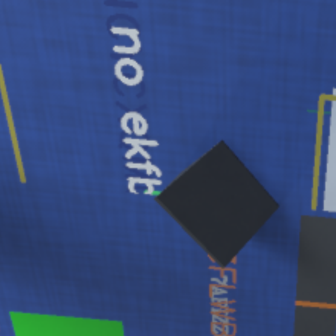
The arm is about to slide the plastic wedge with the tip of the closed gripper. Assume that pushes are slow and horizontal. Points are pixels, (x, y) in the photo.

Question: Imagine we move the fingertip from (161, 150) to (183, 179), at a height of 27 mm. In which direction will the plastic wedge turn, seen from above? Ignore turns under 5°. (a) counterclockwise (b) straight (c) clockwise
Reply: b
